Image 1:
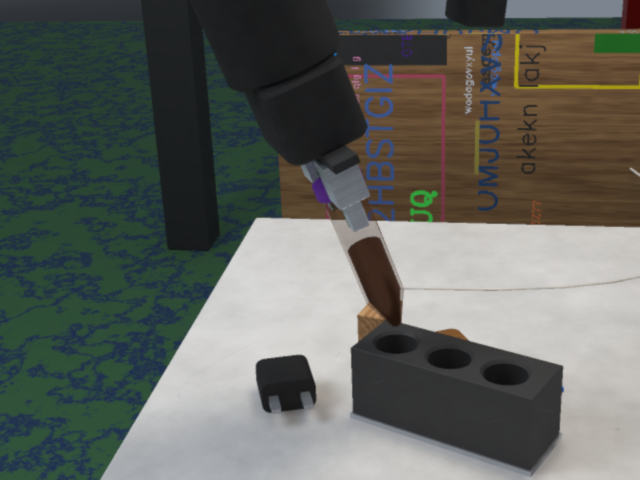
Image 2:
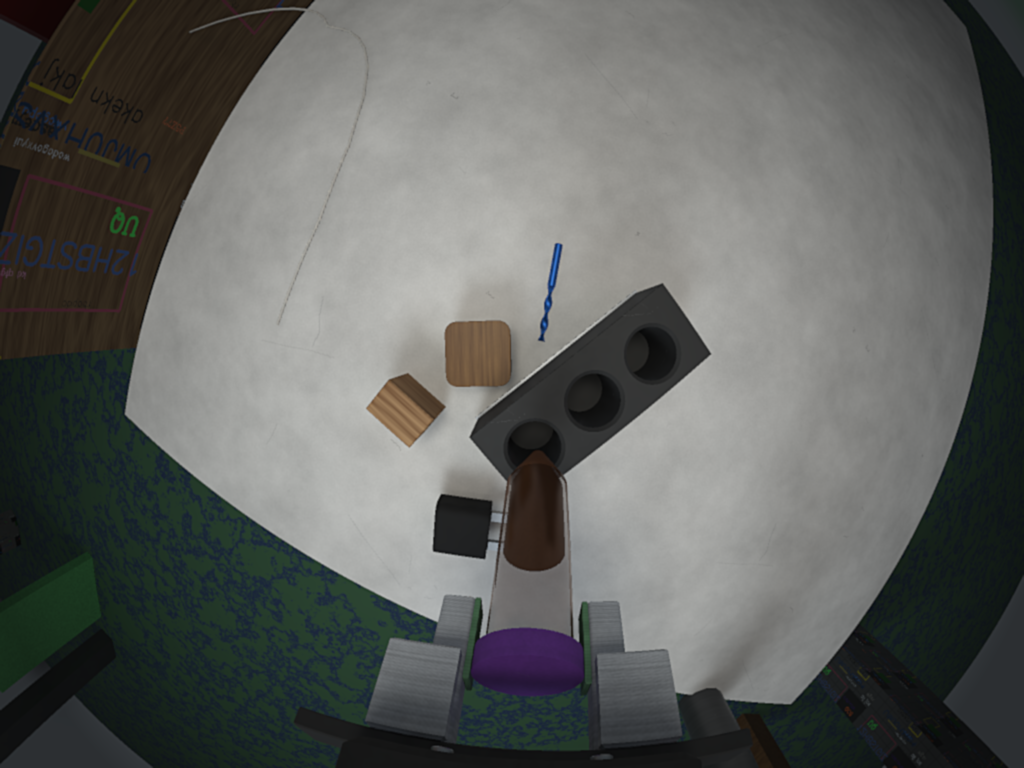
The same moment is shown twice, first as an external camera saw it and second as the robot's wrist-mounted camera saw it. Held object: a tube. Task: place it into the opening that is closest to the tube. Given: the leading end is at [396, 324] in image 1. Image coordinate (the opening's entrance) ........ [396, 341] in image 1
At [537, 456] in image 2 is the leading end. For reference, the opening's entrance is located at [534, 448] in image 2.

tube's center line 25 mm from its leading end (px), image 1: [383, 293]
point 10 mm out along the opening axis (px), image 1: [396, 328]
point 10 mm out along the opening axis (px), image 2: [535, 454]
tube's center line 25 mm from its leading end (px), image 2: [536, 489]
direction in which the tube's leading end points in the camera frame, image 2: [0.07, -0.43, 0.90]
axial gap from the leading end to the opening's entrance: 14 mm
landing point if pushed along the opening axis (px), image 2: [536, 448]
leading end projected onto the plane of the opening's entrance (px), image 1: [397, 342]
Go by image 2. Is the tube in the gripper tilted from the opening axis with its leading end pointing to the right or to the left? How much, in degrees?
7 degrees right
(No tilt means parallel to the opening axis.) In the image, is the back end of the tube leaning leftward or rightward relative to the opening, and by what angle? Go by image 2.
Leftward, 7°
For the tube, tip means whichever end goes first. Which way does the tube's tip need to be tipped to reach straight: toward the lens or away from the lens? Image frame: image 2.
Away from the lens, by 18°.
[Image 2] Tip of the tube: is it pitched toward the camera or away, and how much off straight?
Toward, 18°
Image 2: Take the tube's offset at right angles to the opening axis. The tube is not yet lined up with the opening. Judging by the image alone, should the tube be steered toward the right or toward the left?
Toward the left
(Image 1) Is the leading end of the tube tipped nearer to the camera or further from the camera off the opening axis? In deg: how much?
3 degrees further
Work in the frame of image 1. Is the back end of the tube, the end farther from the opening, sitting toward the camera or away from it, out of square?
Toward the camera
